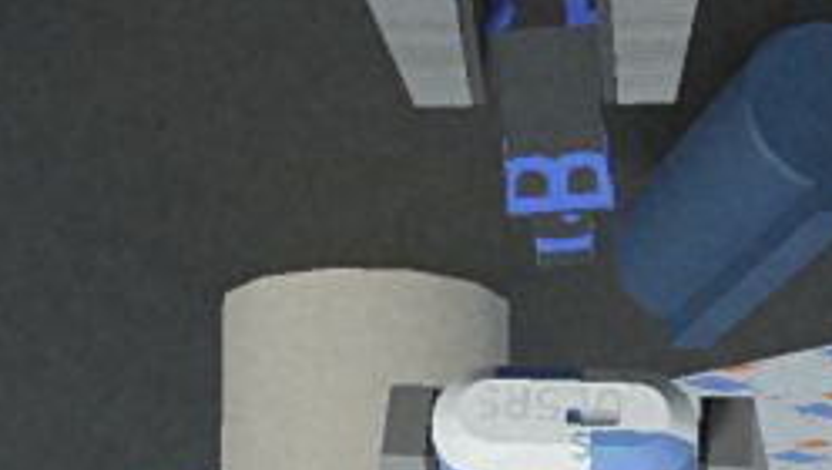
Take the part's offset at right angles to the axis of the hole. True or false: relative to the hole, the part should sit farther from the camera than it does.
False

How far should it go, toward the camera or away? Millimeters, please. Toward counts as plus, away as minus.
+4.3 mm

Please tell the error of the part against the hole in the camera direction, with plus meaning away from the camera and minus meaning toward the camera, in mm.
+4.3 mm

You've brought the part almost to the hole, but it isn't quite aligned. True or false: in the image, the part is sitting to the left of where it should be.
True

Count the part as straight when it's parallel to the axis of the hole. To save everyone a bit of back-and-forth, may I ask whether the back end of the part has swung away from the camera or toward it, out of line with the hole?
Away

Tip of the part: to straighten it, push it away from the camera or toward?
Away

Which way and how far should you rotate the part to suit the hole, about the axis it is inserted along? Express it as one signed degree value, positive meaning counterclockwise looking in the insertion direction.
-7.3°

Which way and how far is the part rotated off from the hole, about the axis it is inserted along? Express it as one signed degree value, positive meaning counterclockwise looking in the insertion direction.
+7.3°
